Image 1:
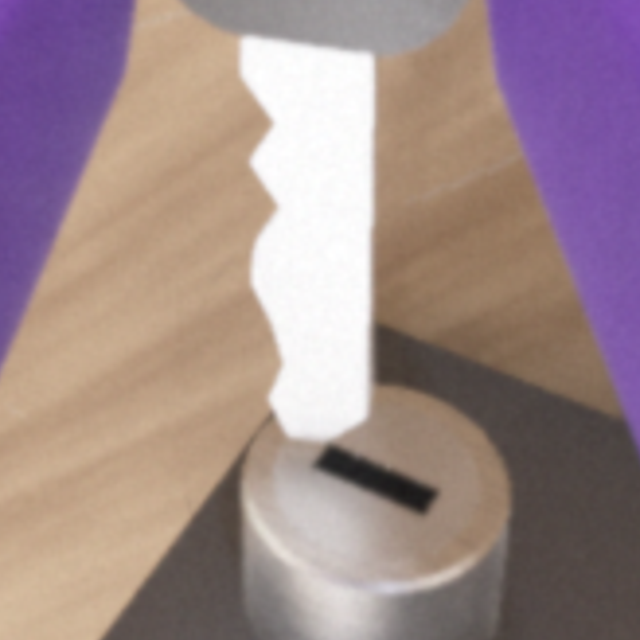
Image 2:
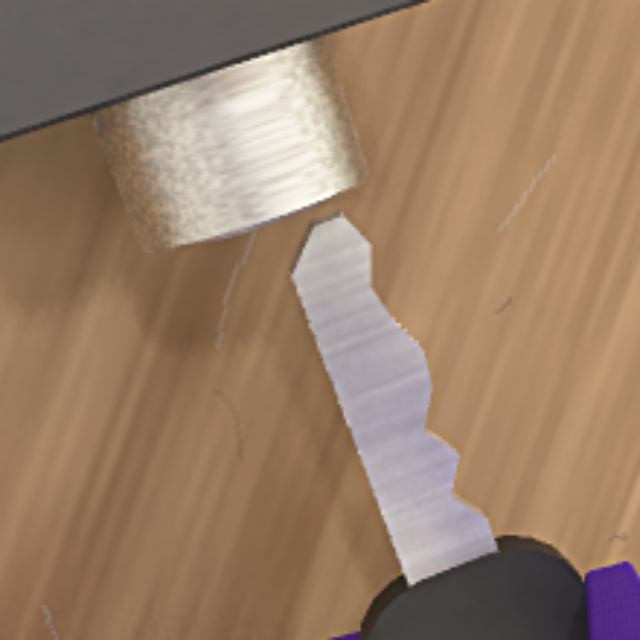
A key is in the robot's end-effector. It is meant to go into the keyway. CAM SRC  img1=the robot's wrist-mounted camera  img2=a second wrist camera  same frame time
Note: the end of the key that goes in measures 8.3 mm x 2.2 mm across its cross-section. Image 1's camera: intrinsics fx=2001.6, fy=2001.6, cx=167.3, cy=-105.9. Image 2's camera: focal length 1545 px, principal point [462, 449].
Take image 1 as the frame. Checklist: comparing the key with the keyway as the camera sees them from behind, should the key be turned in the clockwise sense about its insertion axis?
Yes
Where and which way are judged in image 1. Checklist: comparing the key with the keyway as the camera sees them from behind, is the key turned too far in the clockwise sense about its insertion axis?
No
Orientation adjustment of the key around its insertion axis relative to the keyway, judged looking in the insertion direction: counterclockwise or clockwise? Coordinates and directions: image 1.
clockwise
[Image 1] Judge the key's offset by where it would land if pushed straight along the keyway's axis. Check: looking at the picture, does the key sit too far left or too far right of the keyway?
Too far left
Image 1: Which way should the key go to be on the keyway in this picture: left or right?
right
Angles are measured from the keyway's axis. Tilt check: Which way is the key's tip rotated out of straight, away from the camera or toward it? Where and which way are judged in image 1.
The tip is rotated 6° toward the camera.
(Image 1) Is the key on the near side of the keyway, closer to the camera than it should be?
No
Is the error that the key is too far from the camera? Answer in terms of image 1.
Yes
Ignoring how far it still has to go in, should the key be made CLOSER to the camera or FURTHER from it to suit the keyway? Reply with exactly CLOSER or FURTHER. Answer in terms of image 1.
CLOSER
